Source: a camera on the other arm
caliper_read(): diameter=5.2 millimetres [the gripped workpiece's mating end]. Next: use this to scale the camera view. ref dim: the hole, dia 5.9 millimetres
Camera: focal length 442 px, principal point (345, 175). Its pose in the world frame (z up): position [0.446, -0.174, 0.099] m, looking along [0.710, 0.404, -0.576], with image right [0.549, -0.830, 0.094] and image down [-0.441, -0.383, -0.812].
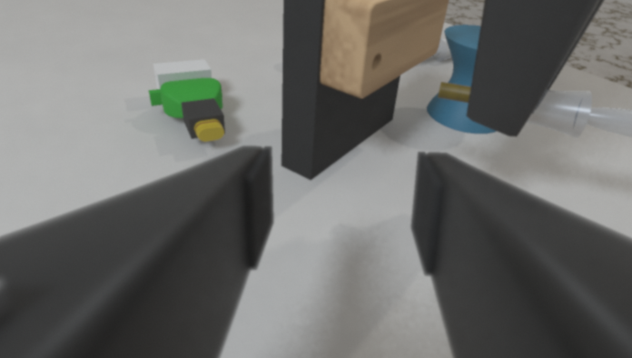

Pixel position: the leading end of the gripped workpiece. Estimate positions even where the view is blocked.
(439, 89)
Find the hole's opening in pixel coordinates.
(376, 62)
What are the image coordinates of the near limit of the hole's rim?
(372, 60)
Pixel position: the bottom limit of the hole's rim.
(373, 71)
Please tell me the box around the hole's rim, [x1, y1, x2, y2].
[371, 53, 381, 71]
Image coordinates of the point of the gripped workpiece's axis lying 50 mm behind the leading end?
(604, 118)
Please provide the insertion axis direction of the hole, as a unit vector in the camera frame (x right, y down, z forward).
[-0.83, -0.38, 0.40]
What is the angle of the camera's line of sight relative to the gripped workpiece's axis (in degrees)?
89 deg
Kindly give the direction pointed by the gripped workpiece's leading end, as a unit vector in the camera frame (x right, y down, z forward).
[-0.96, -0.21, 0.19]
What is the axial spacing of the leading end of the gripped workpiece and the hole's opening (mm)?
19 mm
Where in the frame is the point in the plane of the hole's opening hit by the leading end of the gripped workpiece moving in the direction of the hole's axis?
(388, 72)
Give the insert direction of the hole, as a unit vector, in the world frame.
[0.00, 1.00, 0.00]
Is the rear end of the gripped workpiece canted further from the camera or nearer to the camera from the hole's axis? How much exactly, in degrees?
further, 15 deg
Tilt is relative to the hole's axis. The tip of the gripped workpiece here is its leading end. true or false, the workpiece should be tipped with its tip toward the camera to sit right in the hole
false
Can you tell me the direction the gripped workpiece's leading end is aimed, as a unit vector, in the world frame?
[-0.30, 0.95, -0.03]
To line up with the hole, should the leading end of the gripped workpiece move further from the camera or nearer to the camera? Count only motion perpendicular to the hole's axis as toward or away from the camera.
nearer
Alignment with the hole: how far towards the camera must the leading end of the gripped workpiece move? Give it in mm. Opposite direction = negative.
11
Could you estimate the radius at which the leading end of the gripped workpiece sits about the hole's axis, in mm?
12 mm
